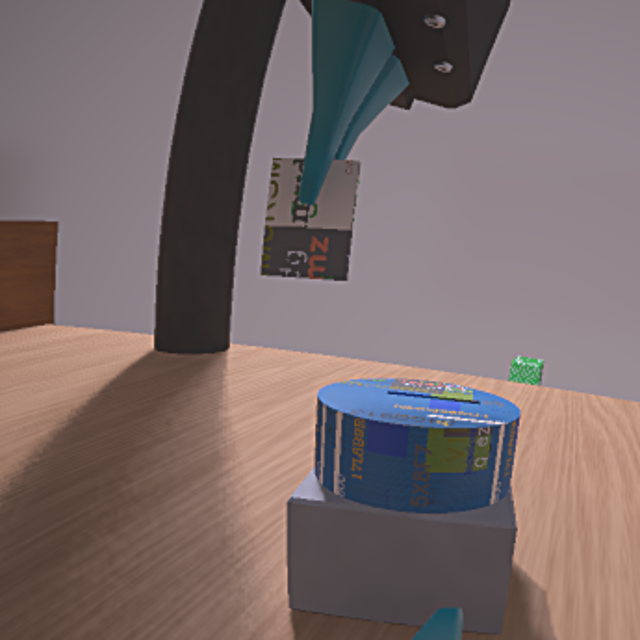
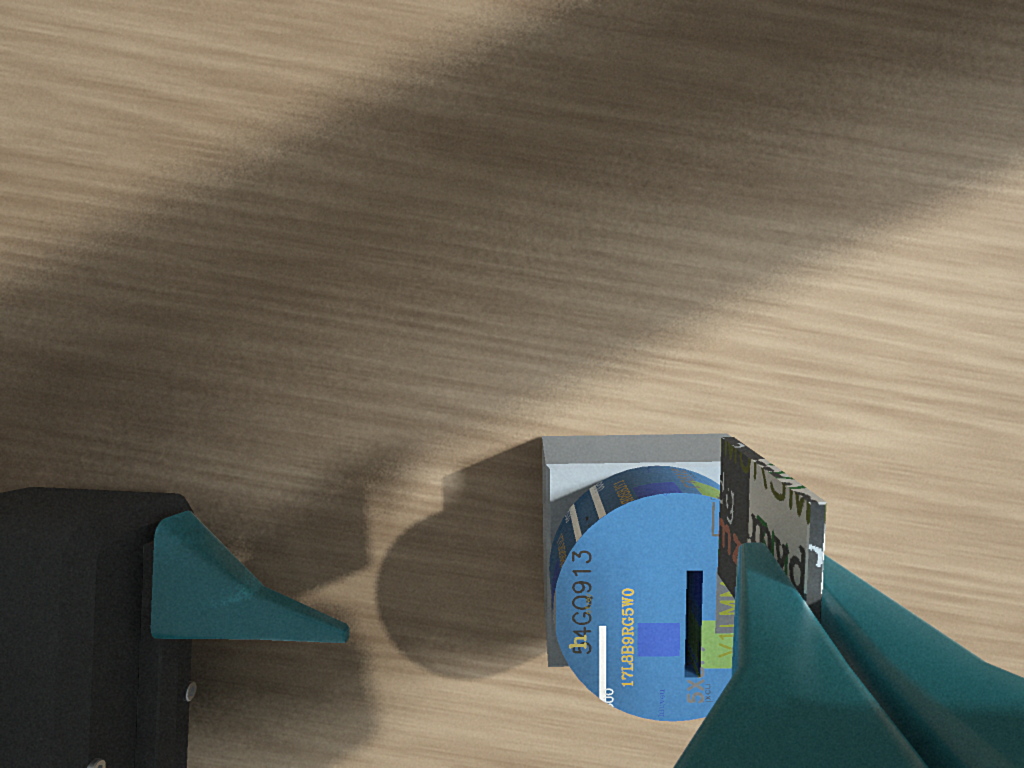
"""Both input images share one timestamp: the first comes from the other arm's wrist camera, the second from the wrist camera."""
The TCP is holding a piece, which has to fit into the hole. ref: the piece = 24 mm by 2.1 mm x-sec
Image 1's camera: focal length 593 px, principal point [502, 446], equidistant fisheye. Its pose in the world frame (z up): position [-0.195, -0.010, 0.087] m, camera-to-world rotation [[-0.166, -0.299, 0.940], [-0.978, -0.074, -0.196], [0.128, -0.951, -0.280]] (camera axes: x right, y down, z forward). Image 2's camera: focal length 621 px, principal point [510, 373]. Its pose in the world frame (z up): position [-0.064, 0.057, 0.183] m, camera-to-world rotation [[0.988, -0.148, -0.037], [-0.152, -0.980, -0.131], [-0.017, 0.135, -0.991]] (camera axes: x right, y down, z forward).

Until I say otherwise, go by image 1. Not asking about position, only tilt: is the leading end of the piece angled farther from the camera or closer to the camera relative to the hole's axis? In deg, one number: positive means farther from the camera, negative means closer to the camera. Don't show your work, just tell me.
0
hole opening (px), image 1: [433, 397]
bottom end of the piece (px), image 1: [303, 278]
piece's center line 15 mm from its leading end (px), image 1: [308, 221]
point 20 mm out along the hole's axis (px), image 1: [441, 324]
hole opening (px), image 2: [693, 624]
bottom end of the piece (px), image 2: [725, 506]
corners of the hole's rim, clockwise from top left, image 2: [686, 570], [703, 570], [700, 677], [684, 677]
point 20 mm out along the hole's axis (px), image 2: [722, 680]
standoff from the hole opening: 29.1 mm
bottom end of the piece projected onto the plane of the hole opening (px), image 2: [681, 459]
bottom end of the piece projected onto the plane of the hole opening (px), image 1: [295, 385]
